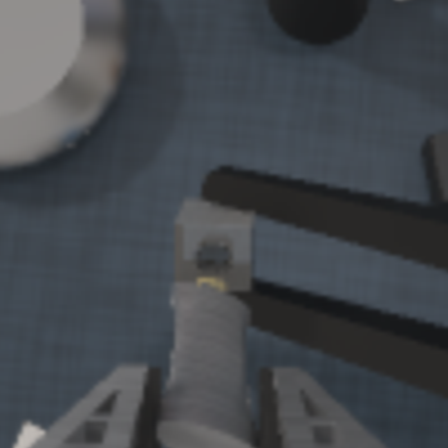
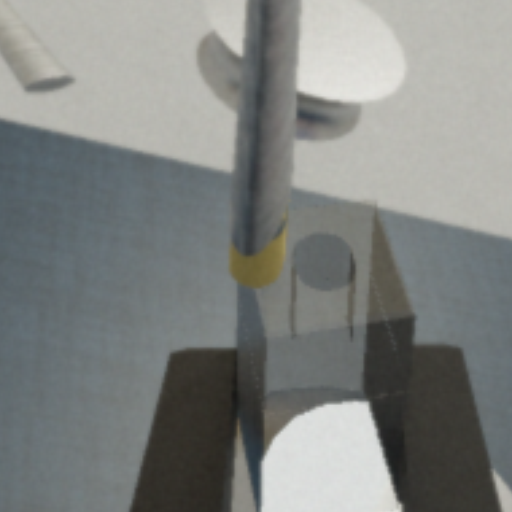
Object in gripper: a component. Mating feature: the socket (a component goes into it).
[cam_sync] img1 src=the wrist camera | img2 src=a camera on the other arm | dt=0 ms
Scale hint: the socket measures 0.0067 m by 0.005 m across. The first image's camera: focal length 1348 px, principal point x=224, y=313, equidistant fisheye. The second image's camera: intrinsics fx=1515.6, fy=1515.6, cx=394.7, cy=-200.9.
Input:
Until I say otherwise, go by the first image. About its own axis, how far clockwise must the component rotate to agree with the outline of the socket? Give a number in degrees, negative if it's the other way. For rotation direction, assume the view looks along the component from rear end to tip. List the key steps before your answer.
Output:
Across its tip, its midline runs from x=195, y=284 to x=226, y=295
Matched to the socket, that would run from x=194, y=289 to x=227, y=290
So it's rolled about 19° clockwise
Final answer: -19

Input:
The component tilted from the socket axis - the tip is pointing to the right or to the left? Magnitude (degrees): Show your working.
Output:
Tip at x=210, y=289
50 mm back along its center line: x=209, y=369
If it were straight, that would be at x=193, y=376
The difference has a component of 16.1 px to the right
At about 6.89 px/mm, that's 16.1 / 6.89 = 2.3 mm
Its rear end leans asin(2.3 / 50) = 3° that way, so its tip points to the left
Final answer: Left, 3°

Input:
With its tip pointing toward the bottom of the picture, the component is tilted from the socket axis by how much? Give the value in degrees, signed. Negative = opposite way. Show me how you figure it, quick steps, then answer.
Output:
Tip at x=210, y=289
50 mm back along its center line: x=209, y=369
If it were straight, that would be at x=193, y=376
The difference has a component of 7.4 px toward the top of the picture
At about 6.55 px/mm, that's 7.4 / 6.55 = 1.1 mm
Its rear end leans asin(1.1 / 50) = 1° that way, so its tip points toward the bottom of the picture
Final answer: 1

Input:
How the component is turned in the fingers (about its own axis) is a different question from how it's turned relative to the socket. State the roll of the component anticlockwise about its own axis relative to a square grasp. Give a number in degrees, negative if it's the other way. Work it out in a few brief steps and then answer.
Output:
Across its tip, its midline runs from x=195, y=284 to x=226, y=295
Square in the fingers, that would run from x=194, y=289 to x=227, y=290
So it's rolled about 19° clockwise
Final answer: -19

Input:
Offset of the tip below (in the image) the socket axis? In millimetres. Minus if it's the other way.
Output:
5.7

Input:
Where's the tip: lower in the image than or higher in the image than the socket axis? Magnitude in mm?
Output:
Lower, 5.7 mm
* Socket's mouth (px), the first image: x=213, y=258
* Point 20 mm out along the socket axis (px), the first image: x=207, y=286
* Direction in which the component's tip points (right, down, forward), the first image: [-0.01, -0.25, 0.97]
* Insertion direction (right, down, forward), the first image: [0.04, -0.27, 0.96]
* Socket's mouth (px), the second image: x=324, y=261
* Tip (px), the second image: x=256, y=261
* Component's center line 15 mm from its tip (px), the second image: x=266, y=123
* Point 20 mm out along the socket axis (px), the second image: x=333, y=69
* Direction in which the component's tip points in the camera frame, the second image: [-0.09, 0.87, 0.49]
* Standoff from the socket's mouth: 0.7 mm
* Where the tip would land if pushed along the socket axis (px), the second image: x=256, y=267
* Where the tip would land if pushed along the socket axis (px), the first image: x=211, y=288

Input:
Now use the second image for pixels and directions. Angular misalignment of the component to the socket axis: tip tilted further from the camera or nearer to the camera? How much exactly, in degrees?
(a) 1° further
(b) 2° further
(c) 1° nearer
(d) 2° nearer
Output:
b

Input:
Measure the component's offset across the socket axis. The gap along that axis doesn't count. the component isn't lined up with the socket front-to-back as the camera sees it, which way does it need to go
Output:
back, away from the camera
